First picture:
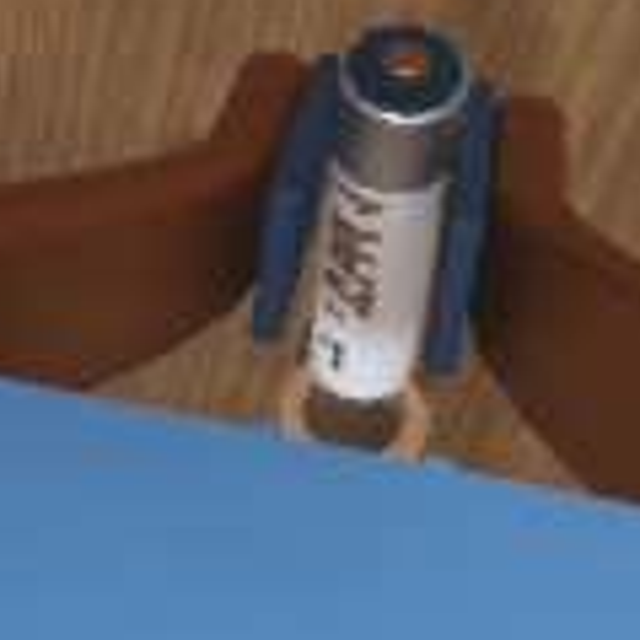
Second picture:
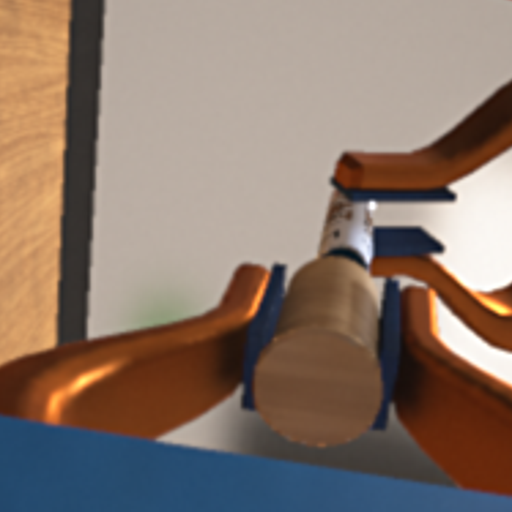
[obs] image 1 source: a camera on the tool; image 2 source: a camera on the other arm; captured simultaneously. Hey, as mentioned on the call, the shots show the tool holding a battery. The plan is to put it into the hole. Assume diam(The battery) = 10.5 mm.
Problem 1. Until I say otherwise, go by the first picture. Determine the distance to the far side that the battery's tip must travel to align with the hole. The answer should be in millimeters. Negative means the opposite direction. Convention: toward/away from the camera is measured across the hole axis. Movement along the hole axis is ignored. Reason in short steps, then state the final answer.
The first picture: tip at x=361, y=355, hole at x=353, y=411
The second picture: tip at x=341, y=270, hole at x=331, y=298
Let g be the gap along the axis, d the offset away from the first picture's camera, and s the offset to the right in the first picture
s ≈ -0.1 mm
In the first picture it looks 5.6 mm out along the axis: 0.49 g + 0.87 d = 5.6
In the second picture it looks 1.1 mm across the axis (right is positive): -1.0 d - 0.04 s = 1.1
Solving: g = 13.4 mm, d = -1.1 mm
So: +1.1
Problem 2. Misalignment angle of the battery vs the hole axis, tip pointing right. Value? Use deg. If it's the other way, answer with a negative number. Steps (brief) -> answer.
Tip at x=361, y=355
30 mm back along its center line: x=388, y=174
If it were straight, that would be at x=388, y=174
The difference has a component of 0.0 px right
At about 11.65 px/mm, that's 0.0 / 11.65 = 0.0 mm
Its back end leans asin(0.0 / 30) = 0° that way
So: 0
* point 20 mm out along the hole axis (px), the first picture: x=368, y=311
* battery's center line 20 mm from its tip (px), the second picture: x=346, y=235
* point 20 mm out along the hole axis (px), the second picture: x=338, y=257
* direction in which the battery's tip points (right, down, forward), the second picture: [-0.14, 0.40, -0.91]
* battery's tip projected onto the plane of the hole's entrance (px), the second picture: x=337, y=299
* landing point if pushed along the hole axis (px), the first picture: x=351, y=420
